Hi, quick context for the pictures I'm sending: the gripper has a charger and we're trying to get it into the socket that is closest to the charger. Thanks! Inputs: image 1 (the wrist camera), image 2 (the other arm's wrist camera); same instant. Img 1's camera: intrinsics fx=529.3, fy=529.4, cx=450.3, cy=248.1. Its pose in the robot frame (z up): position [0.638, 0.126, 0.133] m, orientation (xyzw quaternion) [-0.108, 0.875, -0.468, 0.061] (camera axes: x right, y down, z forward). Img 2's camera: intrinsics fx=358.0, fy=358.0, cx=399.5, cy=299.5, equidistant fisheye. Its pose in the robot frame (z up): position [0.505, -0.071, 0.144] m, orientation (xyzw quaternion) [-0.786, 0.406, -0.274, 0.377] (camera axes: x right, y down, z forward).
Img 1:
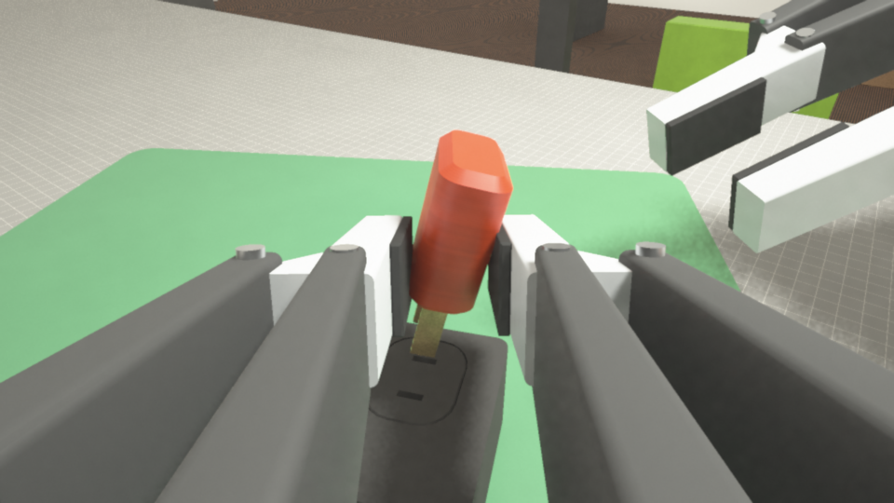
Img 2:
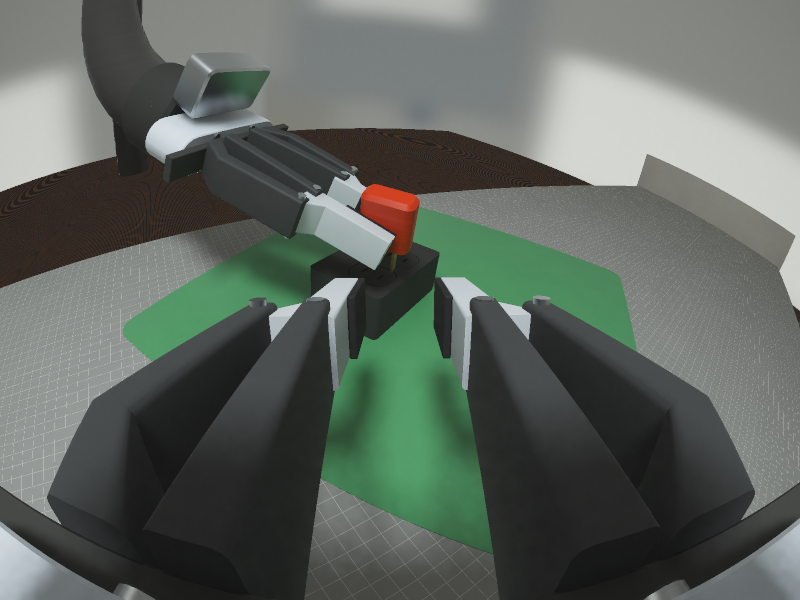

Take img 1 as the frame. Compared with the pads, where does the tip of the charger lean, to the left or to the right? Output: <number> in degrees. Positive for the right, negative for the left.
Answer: -14
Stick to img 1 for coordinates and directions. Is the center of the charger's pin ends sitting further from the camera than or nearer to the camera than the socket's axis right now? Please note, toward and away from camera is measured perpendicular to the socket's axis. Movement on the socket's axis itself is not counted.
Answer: further
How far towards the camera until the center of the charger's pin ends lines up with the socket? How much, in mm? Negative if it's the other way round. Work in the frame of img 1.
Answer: 6
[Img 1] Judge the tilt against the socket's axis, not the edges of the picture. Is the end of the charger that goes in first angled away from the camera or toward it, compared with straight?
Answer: toward
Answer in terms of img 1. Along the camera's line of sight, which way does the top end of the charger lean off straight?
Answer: Away from the camera
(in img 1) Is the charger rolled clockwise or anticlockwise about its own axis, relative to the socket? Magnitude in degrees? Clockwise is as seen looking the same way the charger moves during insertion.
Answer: anticlockwise, 15 degrees
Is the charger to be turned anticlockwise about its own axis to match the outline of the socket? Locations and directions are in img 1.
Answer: no
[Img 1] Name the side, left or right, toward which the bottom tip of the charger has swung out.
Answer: left
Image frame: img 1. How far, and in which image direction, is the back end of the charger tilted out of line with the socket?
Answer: 15° to the right
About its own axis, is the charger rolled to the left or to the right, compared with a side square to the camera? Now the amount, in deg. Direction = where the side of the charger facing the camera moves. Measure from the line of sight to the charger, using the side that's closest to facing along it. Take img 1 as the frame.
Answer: right, 8 degrees
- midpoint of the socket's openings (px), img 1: (417, 377)
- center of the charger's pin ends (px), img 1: (423, 338)
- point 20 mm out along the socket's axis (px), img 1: (414, 319)
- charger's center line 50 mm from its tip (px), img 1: (472, 166)
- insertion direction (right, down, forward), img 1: [0.01, 0.83, 0.56]
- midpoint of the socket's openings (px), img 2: (372, 273)
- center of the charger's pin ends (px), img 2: (382, 266)
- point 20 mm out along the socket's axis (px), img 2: (375, 245)
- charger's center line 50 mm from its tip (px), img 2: (390, 199)
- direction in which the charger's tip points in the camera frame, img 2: [-0.11, 0.64, 0.76]
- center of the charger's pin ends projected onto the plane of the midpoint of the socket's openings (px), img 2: (381, 277)
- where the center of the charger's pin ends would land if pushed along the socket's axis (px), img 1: (423, 358)
